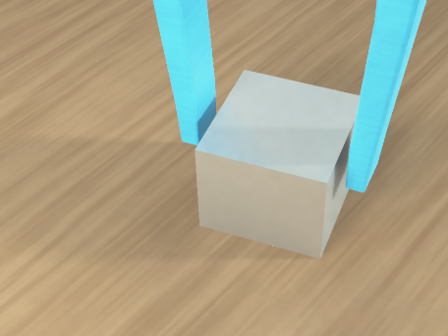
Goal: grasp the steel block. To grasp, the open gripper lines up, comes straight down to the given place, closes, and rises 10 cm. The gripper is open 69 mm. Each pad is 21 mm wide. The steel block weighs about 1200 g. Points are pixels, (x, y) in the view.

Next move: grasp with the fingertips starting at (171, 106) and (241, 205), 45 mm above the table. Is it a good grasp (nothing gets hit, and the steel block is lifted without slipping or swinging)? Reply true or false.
false
